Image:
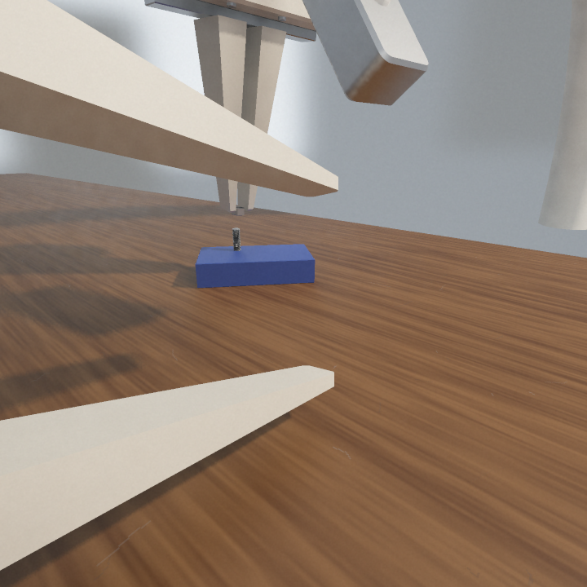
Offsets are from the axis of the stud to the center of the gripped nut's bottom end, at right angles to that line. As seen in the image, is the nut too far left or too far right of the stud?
Too far right
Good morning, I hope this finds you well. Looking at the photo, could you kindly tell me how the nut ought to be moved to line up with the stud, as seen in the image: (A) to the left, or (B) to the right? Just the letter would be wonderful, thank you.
A
